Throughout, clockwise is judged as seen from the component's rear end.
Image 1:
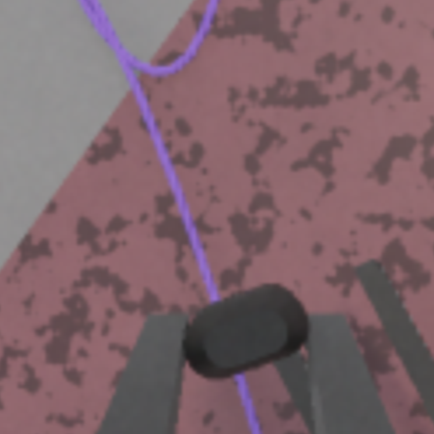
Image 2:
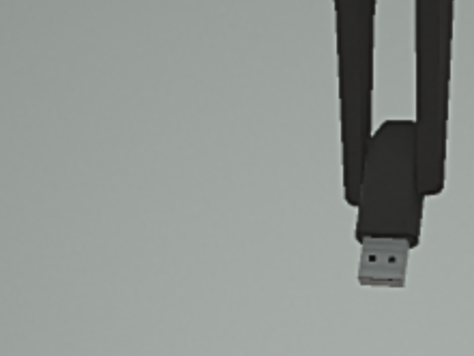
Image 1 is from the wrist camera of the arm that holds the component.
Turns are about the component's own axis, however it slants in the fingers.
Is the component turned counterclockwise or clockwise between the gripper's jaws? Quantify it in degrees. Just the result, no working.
counterclockwise, 19.4°

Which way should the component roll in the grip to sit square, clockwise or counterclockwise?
clockwise
